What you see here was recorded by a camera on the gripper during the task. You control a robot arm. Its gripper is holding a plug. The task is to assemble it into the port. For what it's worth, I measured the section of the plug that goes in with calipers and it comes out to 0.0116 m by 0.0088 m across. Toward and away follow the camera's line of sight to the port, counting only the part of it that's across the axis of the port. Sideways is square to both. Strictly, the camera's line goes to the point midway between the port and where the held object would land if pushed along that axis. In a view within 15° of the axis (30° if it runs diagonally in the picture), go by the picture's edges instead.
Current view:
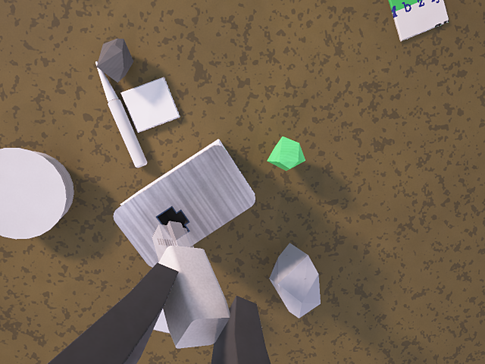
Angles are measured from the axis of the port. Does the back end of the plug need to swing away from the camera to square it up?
No
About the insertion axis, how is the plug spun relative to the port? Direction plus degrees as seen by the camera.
CCW 33°
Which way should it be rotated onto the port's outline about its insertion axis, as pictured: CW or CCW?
CW
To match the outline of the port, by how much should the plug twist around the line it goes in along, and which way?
Clockwise, 33°.
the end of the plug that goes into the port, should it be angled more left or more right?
right
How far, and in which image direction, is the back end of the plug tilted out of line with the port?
29° to the right
